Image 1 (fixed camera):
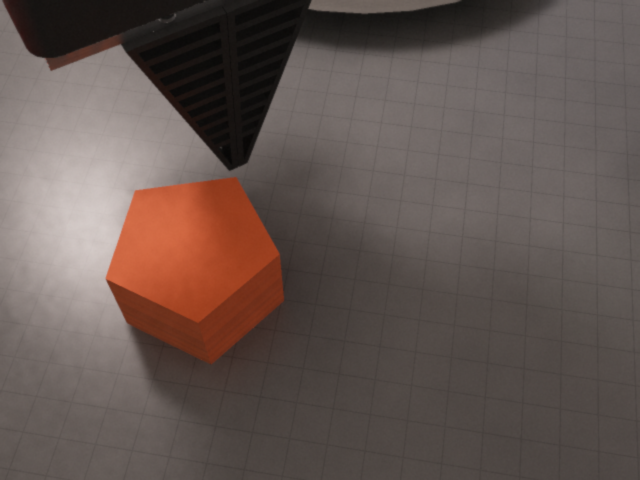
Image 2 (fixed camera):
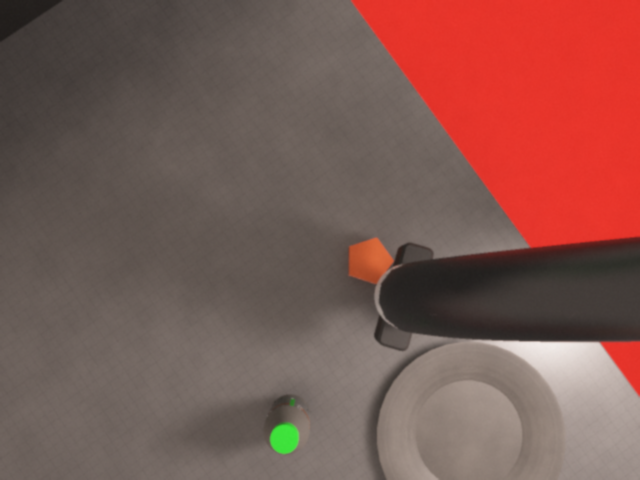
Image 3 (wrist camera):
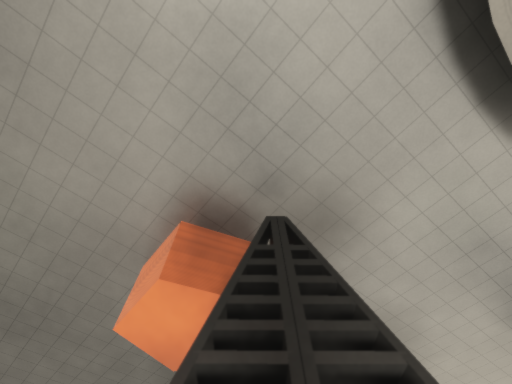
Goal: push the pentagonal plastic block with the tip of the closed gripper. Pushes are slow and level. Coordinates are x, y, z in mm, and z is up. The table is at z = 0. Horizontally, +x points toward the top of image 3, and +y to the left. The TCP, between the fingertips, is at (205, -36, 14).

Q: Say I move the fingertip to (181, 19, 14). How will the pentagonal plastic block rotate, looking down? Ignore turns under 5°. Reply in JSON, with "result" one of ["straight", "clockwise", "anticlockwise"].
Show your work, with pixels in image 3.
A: The push goes from (275, 224) to (147, 270).
In image 3, it goes mostly left.
The center of mass is at (198, 296). Projected to the push's height, it's at (199, 292).
The push's line passes above the center of mass.
Pushing left, above the center of mass, turns it counterclockwise.
Answer: {"result": "anticlockwise"}

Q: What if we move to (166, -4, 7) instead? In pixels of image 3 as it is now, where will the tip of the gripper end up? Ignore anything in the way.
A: (205, 281)

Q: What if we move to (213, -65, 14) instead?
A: (354, 206)

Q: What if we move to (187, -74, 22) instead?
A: (371, 272)
